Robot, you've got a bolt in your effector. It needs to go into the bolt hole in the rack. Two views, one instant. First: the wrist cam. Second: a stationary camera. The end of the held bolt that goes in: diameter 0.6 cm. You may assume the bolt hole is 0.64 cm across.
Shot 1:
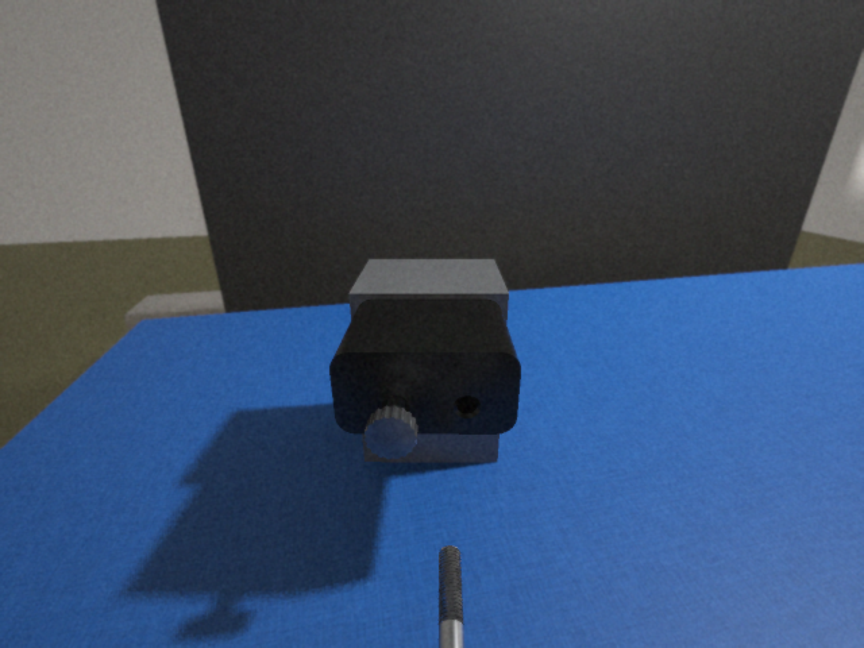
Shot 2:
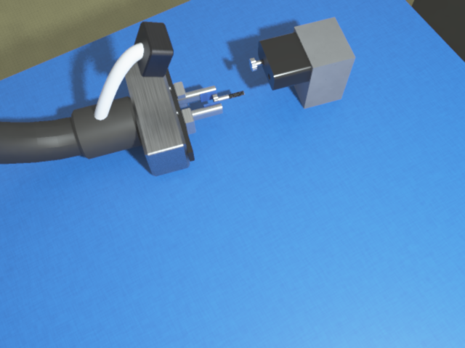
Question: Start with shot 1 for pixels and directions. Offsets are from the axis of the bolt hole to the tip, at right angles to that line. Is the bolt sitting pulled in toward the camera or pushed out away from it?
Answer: Pushed out away from the camera, 27.0 mm.
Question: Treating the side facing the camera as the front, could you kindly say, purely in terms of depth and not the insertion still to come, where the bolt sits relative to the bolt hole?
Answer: Behind it
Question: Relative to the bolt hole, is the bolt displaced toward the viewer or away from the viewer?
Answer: Away from the viewer
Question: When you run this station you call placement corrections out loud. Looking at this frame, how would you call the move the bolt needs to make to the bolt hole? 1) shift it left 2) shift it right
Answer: 2
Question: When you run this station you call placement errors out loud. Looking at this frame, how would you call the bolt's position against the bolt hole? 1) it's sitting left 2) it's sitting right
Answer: 1
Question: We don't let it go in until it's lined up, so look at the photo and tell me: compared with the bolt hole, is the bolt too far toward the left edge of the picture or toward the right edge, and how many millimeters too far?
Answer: Toward the left edge, 7.1 mm
